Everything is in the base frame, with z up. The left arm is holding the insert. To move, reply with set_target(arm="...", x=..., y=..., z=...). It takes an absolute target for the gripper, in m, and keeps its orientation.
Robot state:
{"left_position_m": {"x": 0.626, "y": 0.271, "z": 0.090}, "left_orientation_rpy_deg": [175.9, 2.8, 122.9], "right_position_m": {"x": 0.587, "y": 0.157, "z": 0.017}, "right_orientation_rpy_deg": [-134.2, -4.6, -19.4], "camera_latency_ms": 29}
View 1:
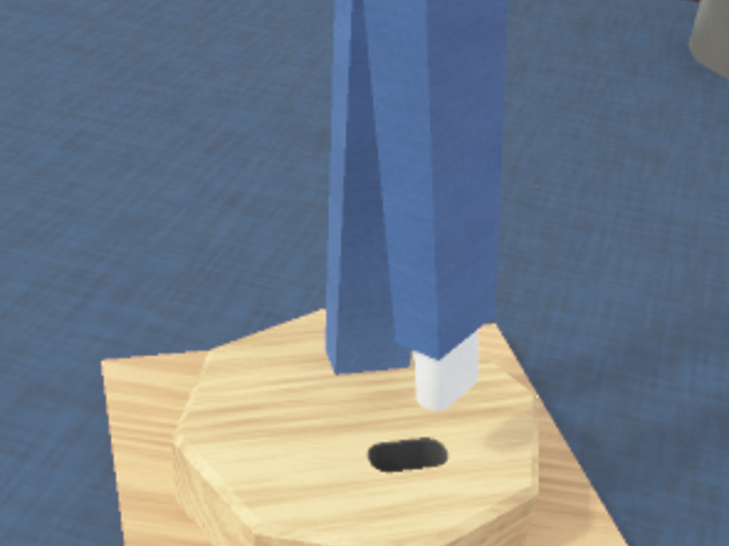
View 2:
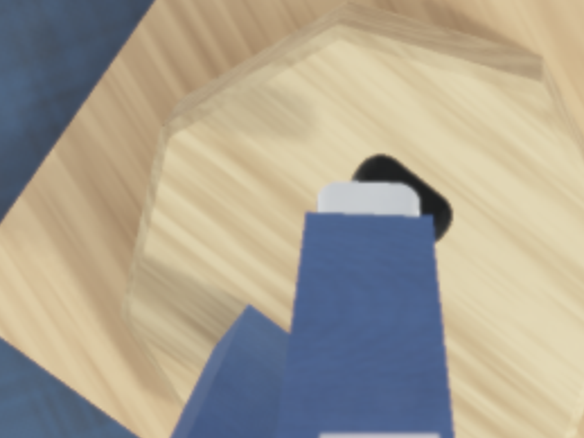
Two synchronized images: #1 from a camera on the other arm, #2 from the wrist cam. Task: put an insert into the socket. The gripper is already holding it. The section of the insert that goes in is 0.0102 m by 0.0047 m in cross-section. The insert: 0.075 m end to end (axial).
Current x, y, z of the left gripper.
{"x": 0.626, "y": 0.271, "z": 0.090}
